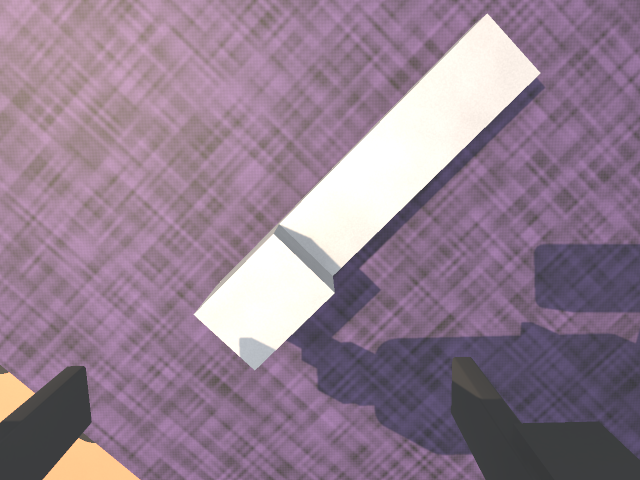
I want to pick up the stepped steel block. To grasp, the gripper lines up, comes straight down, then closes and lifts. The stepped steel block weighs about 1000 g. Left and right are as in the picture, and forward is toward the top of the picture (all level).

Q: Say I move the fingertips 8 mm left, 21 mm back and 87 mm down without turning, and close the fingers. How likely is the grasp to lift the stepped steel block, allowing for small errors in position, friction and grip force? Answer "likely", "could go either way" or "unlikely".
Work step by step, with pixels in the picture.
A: Open fingertips: (167, 342) and (376, 337)
Their height above the table: 20 mm
Way in: clear.
The fingers overlap it by 24 mm from their tips.
They meet a corner or a slope.
That's too steep for friction to hold.
Answer: unlikely

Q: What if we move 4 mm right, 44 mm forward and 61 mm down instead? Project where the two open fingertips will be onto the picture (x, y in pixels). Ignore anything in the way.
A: (170, 199) and (421, 193)

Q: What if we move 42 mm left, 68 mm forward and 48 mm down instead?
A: (14, 130) and (292, 123)
